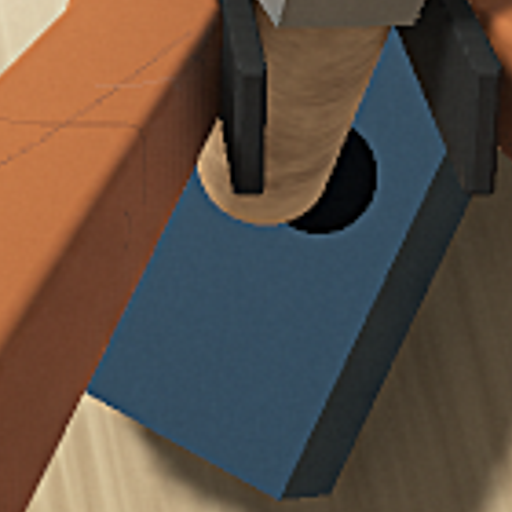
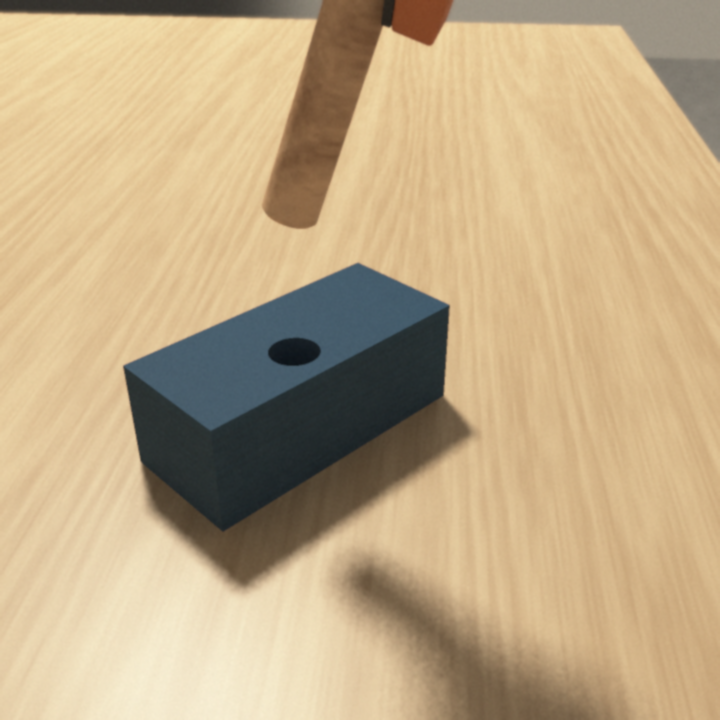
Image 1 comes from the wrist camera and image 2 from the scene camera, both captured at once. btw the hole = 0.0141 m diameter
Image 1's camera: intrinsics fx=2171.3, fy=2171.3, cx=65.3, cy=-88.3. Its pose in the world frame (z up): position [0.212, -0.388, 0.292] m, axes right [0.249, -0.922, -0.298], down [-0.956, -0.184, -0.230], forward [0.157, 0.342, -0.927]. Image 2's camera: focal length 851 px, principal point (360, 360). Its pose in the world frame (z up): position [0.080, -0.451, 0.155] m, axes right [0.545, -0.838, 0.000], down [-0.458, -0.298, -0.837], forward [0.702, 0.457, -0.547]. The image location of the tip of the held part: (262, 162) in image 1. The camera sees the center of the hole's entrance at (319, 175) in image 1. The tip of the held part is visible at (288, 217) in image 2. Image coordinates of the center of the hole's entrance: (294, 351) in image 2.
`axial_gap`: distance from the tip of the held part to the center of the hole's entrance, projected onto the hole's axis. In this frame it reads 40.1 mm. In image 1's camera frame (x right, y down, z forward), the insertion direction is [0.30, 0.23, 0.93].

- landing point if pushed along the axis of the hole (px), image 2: (295, 359)
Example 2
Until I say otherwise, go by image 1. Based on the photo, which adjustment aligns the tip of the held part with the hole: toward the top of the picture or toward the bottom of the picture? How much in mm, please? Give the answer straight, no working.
3.5 mm up
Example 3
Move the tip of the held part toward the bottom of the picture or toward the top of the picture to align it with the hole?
up
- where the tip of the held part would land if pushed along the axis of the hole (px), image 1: (333, 203)
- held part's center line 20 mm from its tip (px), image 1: (280, 105)
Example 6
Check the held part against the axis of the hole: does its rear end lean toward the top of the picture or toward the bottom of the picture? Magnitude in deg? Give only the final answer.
8° up
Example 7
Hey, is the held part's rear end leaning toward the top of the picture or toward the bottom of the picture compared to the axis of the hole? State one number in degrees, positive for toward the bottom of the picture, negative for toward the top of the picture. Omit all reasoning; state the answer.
-8
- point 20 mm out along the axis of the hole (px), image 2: (291, 285)
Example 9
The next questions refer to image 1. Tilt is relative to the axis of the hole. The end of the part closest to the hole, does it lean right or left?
It leans left.
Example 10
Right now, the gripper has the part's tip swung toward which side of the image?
Left
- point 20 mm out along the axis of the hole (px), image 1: (285, 154)
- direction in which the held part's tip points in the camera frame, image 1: [0.00, 0.38, 0.92]
